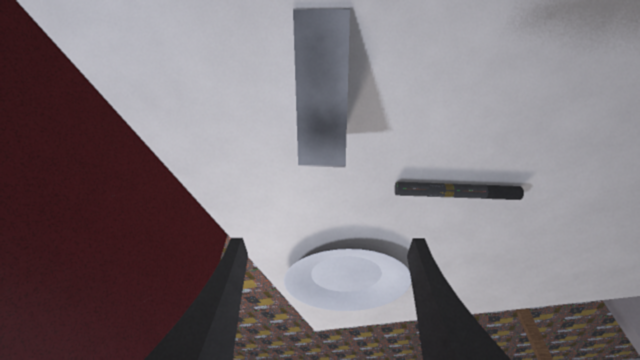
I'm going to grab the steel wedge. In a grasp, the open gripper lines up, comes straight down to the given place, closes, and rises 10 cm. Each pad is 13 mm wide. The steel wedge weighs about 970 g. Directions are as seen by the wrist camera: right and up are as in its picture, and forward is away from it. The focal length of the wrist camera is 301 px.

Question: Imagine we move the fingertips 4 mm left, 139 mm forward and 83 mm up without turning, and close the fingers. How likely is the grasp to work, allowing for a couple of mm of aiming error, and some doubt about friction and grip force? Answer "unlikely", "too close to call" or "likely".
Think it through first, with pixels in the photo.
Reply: Open fingertips: (281, 113) and (356, 112)
Their height above the table: 23 mm
Way in: clear.
The fingers overlap it by 14 mm from their tips.
Width at the pads: 41 mm
Once gripped, the pads press on it head-on.
Weight: about 970 g
Center of mass: (321, 107), 2 mm horizontally from the middle of where it's gripped
The pads can hold that.
Answer: likely

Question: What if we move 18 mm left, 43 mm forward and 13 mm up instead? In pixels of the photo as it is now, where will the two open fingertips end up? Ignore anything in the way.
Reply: (231, 204) and (350, 204)

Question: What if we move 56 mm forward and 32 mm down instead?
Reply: (269, 279) and (380, 280)

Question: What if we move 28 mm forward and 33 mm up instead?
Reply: (260, 165) and (392, 165)

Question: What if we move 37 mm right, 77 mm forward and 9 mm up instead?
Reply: (331, 206) and (431, 206)

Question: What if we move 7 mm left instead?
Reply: (228, 245) and (392, 246)

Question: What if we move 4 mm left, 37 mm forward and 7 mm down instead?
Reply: (255, 242) and (379, 243)

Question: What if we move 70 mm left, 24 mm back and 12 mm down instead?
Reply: (1, 300) and (204, 301)

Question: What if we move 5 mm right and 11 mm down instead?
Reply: (259, 274) and (423, 275)
